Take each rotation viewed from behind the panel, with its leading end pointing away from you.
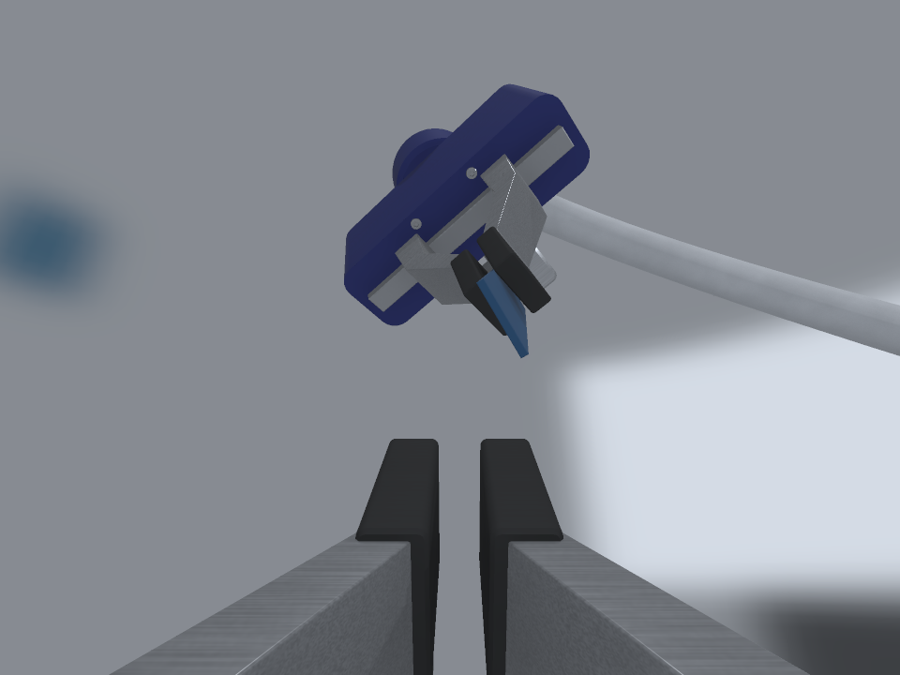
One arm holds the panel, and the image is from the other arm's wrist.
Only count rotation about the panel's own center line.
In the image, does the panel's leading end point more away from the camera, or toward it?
Toward
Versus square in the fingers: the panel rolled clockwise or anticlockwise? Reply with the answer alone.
Anticlockwise
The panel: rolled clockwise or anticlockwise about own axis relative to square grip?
Anticlockwise
